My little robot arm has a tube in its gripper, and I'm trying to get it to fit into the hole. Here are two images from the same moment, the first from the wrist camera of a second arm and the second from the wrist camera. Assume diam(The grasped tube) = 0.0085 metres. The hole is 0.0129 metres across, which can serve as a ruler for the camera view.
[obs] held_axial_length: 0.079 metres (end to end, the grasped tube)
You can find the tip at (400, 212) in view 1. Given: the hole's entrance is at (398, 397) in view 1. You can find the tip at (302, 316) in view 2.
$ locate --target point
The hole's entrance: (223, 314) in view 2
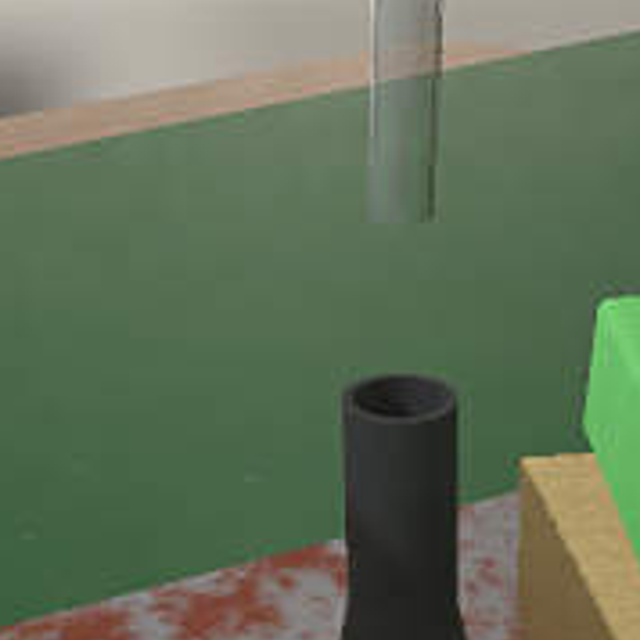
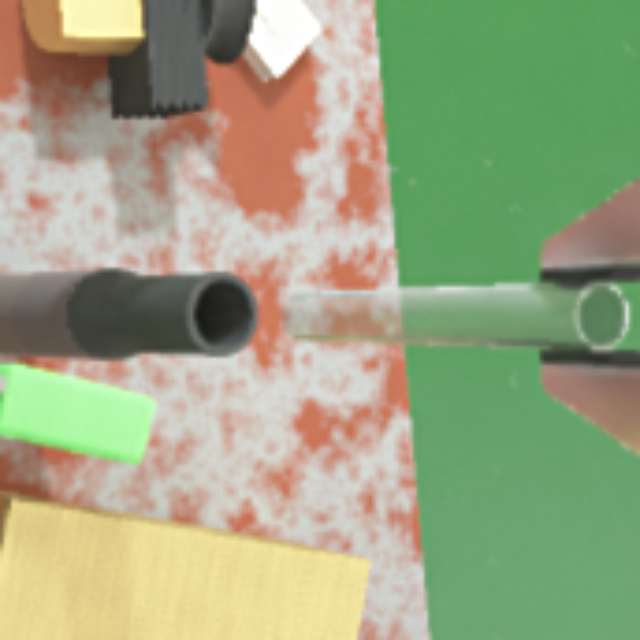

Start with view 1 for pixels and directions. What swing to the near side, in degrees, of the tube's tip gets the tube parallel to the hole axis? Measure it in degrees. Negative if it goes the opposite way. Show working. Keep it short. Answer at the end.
If it were straight, the tube would be seen about 73° from end-on
It's seen about 66° from end-on
Its tail end leans 73 - 66 = 7° to the near side, so its tip points to the far side
Answer: 7
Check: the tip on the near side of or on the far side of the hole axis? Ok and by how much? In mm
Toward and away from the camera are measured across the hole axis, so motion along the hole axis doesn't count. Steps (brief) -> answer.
View 1: tip at (400, 212), hole at (398, 397)
View 2: tip at (302, 316), hole at (223, 314)
Let g be the gap along the axis, d the offset away from view 1's camera, and s the offset to the right in view 1
s ≈ 0.7 mm
In view 1 it looks 23.7 mm out along the axis: 0.9 g + 0.43 d = 23.7
In view 2 it looks 13.5 mm out along the axis: 0.54 g + 0.79 d - 0.31 s = 13.5
Solving: g = 26.8 mm, d = -0.9 mm
Answer: Near side, 0.9 mm
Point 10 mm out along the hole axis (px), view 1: (397, 328)
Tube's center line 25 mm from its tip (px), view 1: (407, 23)
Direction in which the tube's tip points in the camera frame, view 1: [0.02, 0.91, 0.41]
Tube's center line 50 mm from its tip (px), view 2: (469, 316)
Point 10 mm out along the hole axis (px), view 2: (253, 314)
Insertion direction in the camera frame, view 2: [-0.58, 0.00, 0.82]
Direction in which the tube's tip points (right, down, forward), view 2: [-0.47, 0.00, 0.88]
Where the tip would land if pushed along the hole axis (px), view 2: (219, 316)
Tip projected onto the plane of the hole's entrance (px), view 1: (403, 398)
